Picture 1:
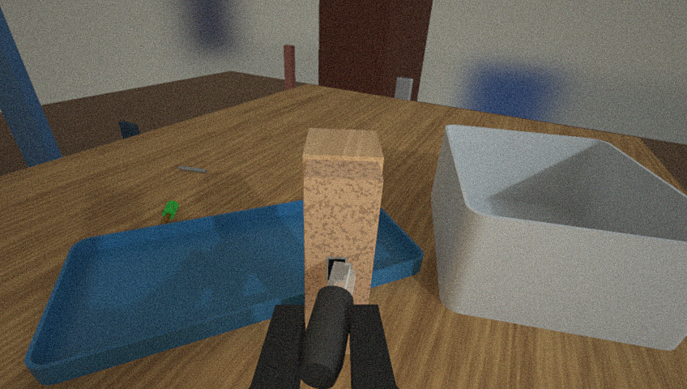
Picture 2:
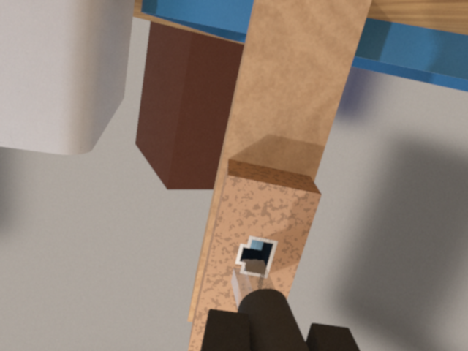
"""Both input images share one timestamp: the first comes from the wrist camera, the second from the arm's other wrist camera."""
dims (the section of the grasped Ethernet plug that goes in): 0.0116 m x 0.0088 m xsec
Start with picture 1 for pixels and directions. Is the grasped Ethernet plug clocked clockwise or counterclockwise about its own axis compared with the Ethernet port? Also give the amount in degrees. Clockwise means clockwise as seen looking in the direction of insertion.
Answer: 3° counterclockwise
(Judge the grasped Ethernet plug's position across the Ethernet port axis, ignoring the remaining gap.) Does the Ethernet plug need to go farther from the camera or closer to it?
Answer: Farther from the camera, by 3.4 mm.
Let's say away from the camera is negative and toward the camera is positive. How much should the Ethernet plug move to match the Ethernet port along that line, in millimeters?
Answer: -3.4 mm
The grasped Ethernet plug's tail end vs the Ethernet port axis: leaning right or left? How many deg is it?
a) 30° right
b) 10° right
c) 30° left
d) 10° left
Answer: d
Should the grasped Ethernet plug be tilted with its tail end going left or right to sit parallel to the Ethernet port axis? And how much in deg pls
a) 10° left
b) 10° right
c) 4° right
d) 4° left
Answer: b
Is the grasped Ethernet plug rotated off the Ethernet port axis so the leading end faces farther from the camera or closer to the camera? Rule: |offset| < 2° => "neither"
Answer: neither
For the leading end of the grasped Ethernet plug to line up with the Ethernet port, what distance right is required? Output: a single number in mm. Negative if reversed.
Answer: -2.6
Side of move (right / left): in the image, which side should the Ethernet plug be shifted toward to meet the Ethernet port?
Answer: Left
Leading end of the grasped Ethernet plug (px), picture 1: (342, 272)
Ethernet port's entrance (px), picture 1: (336, 269)
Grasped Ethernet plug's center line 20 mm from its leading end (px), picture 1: (333, 311)
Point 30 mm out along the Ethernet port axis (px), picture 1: (335, 329)
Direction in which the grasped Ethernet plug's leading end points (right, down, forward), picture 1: [0.16, -0.48, 0.86]
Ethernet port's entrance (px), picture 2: (258, 257)
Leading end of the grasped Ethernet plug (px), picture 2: (249, 275)
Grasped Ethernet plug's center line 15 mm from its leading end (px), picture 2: (261, 310)
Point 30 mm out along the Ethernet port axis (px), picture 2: (266, 327)
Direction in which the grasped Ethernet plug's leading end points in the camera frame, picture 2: [-0.17, -0.37, 0.91]
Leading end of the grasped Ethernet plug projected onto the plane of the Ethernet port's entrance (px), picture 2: (248, 265)
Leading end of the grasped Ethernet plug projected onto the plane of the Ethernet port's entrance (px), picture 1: (342, 263)
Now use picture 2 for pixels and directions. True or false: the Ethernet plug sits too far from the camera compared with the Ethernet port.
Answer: True
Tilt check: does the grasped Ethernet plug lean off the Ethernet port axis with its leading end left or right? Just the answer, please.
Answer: Left
